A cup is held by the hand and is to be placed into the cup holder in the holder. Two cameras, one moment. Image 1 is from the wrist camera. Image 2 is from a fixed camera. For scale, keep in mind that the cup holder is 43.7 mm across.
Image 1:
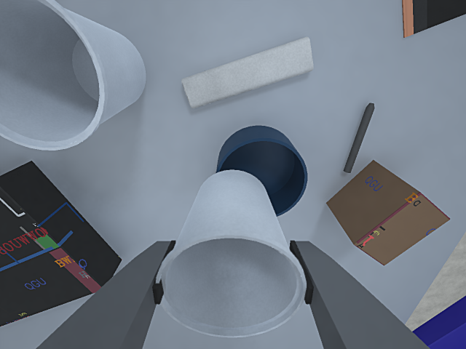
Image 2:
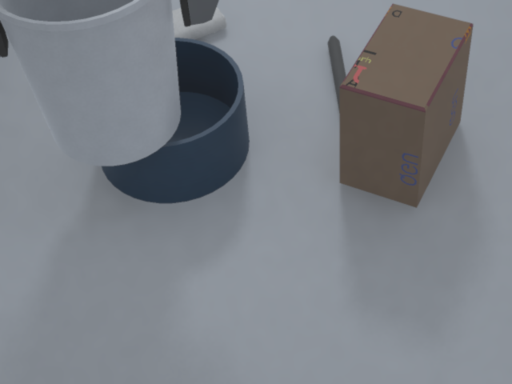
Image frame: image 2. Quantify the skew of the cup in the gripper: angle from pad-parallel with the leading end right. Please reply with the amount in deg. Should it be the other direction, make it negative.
0
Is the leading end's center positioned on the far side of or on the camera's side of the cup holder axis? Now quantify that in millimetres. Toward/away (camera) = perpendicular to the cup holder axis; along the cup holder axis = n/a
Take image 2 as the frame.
10 mm to the camera's side
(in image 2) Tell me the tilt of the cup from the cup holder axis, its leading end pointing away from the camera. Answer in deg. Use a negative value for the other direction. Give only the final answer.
0
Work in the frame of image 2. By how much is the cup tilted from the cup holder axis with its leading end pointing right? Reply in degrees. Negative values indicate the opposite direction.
0
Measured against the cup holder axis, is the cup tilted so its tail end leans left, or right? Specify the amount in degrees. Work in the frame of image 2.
0 deg
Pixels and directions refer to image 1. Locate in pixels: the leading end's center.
(232,201)
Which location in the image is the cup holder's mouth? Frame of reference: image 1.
(261,182)
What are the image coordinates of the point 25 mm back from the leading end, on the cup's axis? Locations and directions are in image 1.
(231,233)
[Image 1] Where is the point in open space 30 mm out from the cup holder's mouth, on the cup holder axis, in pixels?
(269,218)
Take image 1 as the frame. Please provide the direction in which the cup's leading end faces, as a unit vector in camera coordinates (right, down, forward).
[0.01, -0.44, 0.90]
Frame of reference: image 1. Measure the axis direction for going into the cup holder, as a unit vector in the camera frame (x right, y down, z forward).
[0.00, -0.43, 0.90]
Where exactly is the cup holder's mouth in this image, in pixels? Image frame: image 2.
(163,89)
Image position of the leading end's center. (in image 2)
(116,118)
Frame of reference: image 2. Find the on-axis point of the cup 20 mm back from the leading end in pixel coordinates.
(102,64)
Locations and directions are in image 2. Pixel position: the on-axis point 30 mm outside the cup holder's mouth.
(148,6)
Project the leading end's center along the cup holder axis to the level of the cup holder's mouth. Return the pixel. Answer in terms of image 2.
(117,122)
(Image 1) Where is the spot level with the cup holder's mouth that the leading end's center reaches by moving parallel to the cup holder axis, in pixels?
(232,199)
